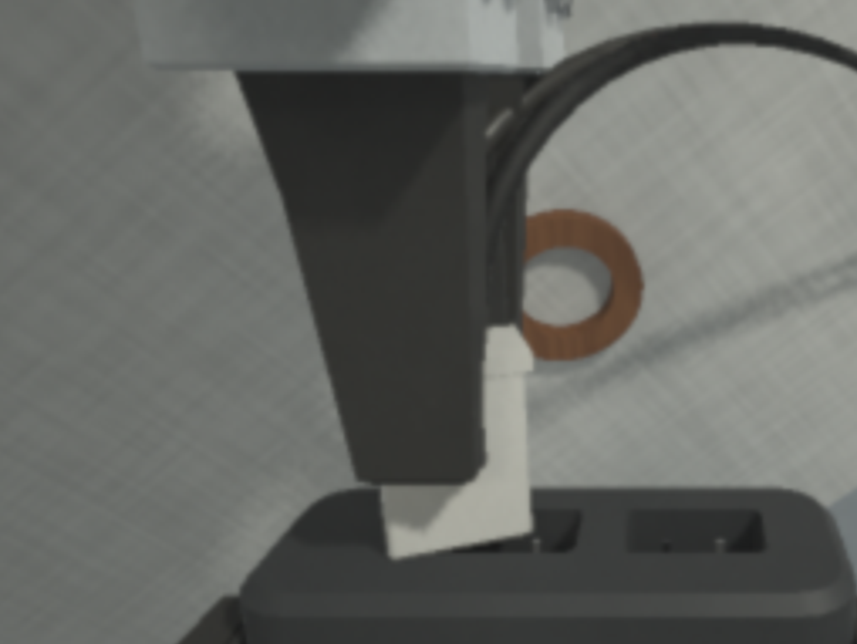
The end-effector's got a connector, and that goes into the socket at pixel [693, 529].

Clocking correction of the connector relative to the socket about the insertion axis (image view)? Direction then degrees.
CW 22 deg
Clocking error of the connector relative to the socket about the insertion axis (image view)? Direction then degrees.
CCW 22 deg
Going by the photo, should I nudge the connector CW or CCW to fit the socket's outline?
Nudge it 22° CW.
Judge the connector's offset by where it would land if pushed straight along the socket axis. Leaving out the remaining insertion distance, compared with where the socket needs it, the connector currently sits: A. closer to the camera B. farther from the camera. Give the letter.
B
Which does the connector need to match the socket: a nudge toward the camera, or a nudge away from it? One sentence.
It needs a nudge toward the camera.
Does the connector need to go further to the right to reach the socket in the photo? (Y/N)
Y
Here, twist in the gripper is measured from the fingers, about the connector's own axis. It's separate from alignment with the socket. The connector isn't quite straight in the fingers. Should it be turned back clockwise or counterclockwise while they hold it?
It should be turned back clockwise, 22 degrees.
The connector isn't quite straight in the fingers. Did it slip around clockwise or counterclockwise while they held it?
It slipped around counterclockwise, 22 degrees.
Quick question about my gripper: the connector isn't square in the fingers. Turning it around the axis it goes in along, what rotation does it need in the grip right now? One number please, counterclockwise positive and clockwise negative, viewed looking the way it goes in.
-22°
